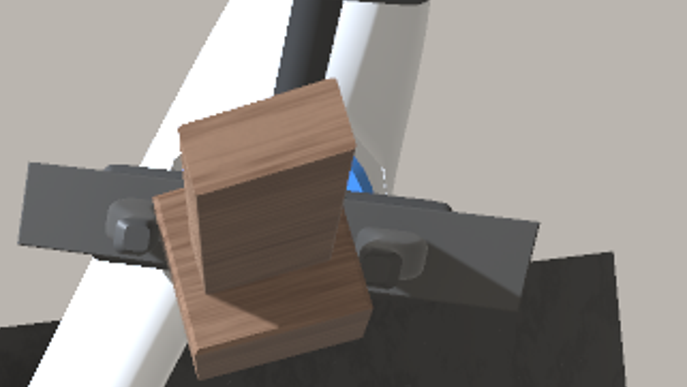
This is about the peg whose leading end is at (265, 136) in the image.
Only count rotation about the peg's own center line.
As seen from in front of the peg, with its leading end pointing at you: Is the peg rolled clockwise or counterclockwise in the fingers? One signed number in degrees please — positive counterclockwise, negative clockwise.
+25
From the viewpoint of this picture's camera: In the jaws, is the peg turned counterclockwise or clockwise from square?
counterclockwise
